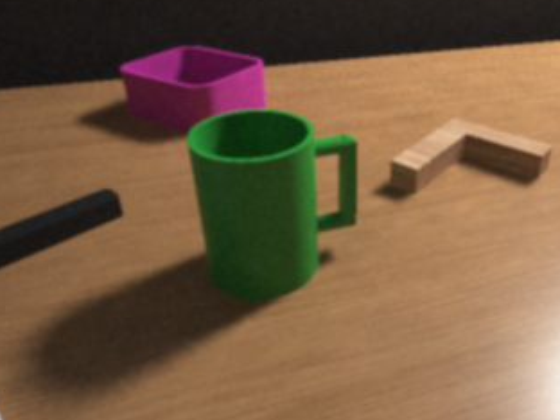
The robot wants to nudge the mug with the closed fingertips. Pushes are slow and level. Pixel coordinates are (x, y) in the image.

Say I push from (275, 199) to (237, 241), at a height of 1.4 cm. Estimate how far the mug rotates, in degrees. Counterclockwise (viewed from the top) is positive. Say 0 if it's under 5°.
50
